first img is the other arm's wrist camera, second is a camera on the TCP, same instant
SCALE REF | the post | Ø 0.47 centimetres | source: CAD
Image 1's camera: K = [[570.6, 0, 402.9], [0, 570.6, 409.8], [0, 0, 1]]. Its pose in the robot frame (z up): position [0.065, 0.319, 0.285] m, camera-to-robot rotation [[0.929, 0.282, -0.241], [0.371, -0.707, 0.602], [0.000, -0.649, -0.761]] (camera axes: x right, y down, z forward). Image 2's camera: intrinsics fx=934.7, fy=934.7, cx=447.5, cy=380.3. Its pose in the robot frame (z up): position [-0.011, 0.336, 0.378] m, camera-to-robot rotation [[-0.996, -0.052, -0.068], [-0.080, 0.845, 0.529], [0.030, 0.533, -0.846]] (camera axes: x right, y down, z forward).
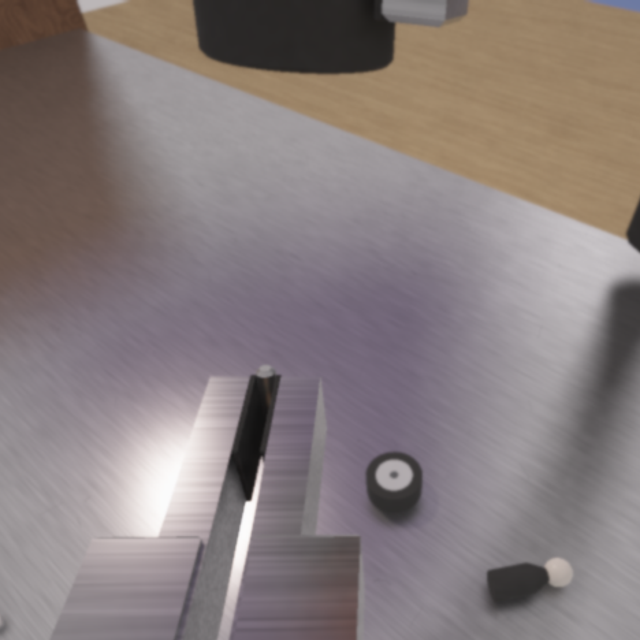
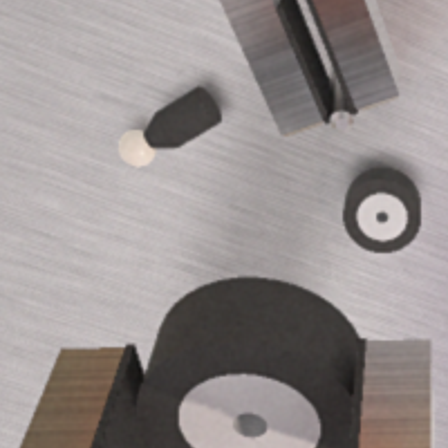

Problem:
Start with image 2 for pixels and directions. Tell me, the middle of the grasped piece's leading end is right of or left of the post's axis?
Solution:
Left

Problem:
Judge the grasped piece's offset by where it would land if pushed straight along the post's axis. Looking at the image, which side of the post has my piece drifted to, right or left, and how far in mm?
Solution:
Left, 12 mm

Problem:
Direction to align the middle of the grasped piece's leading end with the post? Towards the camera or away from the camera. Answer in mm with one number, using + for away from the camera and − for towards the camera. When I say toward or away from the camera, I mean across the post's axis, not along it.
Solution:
-7

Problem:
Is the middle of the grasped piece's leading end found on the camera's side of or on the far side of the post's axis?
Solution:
Far side

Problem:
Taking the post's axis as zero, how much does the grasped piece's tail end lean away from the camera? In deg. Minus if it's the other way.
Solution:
-1

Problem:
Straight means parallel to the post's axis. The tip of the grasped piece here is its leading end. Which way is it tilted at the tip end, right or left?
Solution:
right

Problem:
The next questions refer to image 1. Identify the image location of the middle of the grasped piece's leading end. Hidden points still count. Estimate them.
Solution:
(298, 57)

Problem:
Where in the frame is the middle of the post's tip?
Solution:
(265, 368)

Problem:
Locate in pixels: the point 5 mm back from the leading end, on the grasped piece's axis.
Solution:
(297, 22)

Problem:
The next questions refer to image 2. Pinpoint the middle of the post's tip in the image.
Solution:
(341, 124)

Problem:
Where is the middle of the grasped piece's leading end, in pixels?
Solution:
(263, 355)

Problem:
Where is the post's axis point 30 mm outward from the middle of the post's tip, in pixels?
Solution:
(342, 208)

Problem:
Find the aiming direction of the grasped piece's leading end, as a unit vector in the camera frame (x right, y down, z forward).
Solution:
[-0.02, -0.69, 0.73]

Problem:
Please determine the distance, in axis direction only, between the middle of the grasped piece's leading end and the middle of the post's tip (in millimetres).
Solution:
63

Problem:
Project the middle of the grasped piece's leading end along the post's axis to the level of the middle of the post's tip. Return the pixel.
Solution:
(279, 149)

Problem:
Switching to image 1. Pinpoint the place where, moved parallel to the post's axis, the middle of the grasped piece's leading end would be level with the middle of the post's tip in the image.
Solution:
(325, 365)
